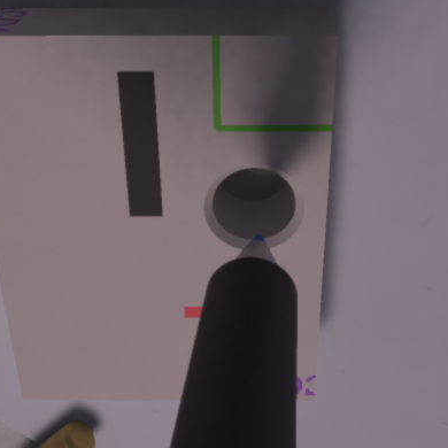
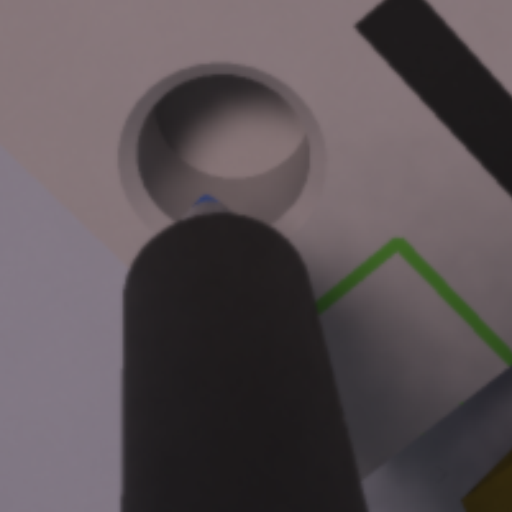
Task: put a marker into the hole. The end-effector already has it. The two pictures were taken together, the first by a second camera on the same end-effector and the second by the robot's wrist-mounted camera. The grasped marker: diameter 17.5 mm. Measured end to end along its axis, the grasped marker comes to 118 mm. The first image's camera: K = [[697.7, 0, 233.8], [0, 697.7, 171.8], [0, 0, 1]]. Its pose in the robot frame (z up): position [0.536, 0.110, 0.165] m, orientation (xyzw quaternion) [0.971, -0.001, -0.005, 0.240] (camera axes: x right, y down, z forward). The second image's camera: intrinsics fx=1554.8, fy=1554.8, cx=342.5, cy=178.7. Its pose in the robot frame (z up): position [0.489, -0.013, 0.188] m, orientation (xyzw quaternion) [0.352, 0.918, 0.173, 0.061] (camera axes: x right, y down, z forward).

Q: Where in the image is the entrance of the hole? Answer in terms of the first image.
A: (254, 208)

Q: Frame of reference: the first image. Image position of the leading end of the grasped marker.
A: (258, 238)

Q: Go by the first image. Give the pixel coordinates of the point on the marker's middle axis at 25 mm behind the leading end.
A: (251, 301)

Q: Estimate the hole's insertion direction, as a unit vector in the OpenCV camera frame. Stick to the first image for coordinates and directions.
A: [0.01, -0.47, 0.88]

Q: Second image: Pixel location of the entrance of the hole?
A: (222, 162)

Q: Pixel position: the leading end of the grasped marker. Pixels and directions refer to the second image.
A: (206, 202)

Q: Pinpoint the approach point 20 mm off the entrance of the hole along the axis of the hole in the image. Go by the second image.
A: (210, 231)

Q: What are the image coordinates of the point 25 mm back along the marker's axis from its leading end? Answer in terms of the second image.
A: (218, 306)

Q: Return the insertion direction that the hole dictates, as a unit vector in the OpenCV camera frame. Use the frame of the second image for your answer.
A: [-0.01, -0.36, 0.93]

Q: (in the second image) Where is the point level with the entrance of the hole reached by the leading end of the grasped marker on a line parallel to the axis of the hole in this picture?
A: (213, 164)

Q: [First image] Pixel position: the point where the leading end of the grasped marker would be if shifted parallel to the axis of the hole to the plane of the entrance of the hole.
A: (257, 210)

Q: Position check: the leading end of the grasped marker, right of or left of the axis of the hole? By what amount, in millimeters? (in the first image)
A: 0.8 mm right

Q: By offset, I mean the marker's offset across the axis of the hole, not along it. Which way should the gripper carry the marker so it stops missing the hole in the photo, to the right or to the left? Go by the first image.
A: It should carry it to the left.

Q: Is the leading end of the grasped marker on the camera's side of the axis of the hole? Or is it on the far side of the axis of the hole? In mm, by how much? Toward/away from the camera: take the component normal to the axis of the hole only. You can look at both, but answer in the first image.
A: 0.6 mm to the far side

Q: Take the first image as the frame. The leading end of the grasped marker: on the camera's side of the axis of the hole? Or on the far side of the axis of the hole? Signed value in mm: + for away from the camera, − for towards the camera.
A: 0.6

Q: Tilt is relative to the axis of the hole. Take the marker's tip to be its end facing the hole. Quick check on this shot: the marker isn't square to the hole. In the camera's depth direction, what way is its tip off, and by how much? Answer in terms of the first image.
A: Away from the camera, 5°

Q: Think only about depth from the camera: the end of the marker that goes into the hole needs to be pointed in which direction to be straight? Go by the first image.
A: Toward the camera

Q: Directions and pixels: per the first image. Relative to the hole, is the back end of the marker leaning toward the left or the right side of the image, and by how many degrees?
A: Toward the left side, 4 degrees

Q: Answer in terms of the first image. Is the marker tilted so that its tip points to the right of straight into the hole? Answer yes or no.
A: yes
